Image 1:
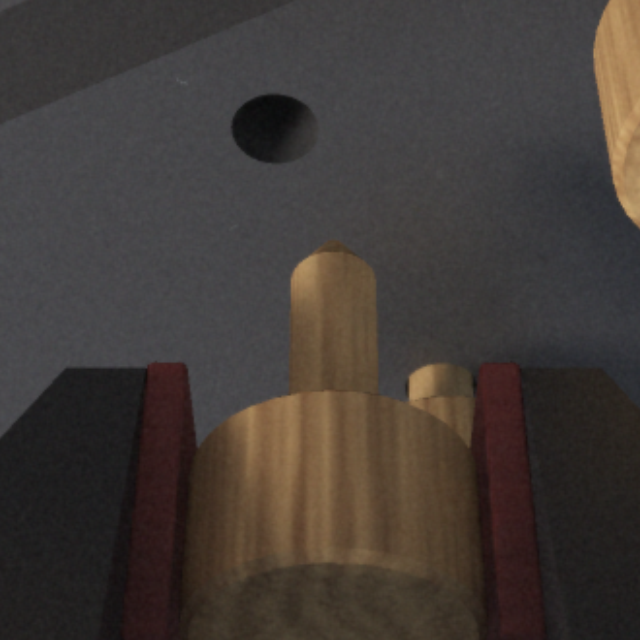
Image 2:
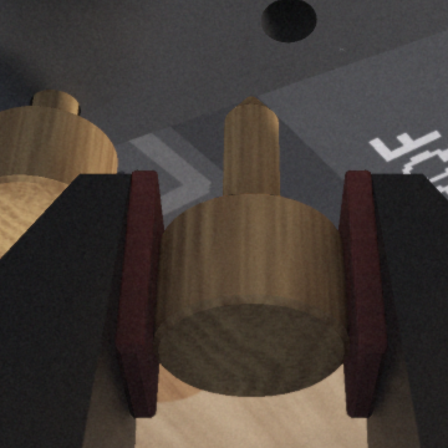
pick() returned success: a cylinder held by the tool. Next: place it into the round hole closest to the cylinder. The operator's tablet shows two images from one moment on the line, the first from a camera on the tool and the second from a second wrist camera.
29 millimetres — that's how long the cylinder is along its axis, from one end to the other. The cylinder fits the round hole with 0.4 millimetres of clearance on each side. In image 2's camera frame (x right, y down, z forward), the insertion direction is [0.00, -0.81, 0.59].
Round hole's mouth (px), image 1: (275,129)
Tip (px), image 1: (333,246)
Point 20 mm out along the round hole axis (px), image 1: (267,349)
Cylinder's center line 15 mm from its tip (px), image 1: (333,431)
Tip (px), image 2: (251,100)
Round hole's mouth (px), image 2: (288,20)
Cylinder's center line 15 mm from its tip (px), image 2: (251,219)
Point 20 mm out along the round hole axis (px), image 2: (293,161)
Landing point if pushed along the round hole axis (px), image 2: (251,23)
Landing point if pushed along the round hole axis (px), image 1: (333,125)
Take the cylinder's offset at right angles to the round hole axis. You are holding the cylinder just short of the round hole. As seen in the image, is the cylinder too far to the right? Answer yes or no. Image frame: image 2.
No
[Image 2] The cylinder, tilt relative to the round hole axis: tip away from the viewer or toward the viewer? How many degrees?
0°
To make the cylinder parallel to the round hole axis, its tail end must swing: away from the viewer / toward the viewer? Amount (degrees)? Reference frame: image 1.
0°
